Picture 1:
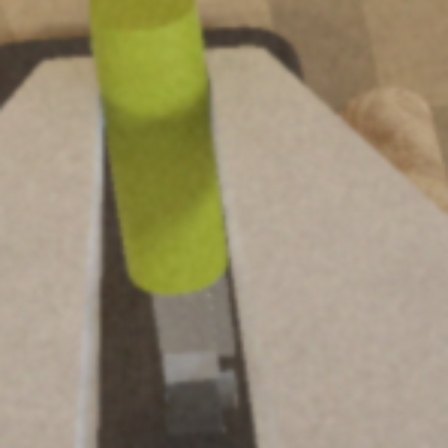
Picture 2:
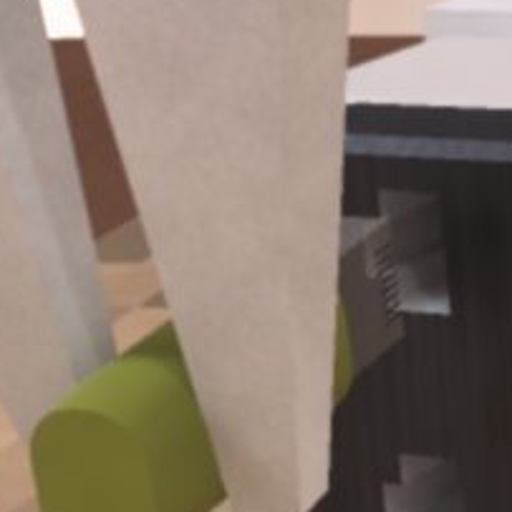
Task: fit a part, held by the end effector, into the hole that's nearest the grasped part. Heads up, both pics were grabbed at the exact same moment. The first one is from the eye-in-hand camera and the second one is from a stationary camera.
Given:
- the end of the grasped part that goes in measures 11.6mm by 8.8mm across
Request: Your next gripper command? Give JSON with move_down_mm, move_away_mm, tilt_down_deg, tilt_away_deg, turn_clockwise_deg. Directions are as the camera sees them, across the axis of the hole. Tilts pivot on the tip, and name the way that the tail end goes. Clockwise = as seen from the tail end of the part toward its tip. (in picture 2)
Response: {"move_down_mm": 0.0, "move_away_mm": 0.0, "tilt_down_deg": -7, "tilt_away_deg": 1, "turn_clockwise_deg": 0}
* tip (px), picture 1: (190, 345)
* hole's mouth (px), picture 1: (192, 391)
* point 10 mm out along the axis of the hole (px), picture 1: (190, 340)
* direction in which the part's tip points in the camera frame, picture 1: [0.12, 0.89, 0.44]
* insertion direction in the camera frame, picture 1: [0.05, 0.84, 0.53]
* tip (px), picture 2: (367, 274)
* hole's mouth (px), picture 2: (414, 252)
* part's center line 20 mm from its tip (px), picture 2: (267, 353)
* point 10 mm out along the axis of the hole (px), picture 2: (361, 277)
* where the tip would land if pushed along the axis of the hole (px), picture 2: (414, 252)
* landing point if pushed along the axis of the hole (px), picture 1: (192, 391)
